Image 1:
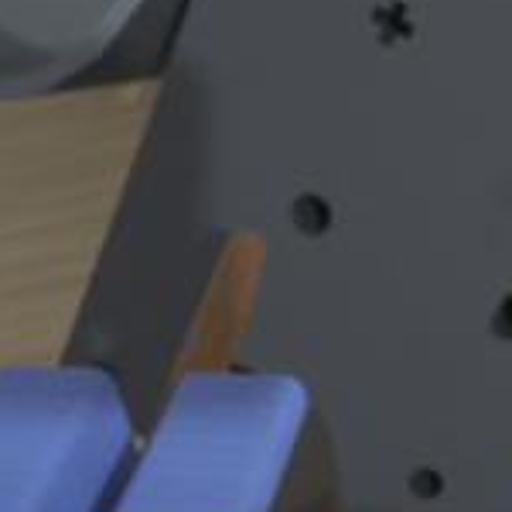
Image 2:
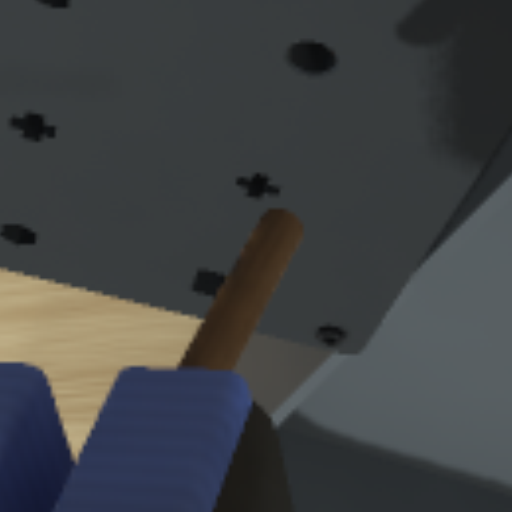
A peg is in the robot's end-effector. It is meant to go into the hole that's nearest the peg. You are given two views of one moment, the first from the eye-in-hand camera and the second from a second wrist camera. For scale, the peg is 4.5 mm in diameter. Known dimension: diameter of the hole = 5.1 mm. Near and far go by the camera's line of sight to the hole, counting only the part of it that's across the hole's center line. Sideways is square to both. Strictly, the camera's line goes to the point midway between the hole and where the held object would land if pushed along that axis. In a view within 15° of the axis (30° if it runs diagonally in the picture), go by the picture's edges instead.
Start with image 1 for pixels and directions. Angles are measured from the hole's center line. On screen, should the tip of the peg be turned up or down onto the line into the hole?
down

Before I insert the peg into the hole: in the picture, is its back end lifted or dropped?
Dropped

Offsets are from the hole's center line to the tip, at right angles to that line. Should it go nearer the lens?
Yes

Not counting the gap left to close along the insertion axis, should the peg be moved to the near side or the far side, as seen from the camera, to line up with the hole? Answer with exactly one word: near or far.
near
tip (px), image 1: [247, 248]
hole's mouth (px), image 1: [310, 215]
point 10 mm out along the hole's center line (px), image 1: [285, 229]
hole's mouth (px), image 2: [311, 59]
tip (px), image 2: [282, 225]
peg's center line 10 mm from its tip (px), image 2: [246, 291]
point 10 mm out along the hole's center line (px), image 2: [294, 135]
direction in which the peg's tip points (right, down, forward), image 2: [0.19, -0.69, 0.70]
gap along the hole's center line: 21 mm
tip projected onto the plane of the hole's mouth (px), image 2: [318, 58]
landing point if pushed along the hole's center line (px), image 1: [304, 217]

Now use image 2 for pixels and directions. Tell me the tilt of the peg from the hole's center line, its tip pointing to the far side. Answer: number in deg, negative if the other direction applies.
16

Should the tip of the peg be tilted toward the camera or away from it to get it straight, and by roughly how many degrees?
Toward the camera, 16°
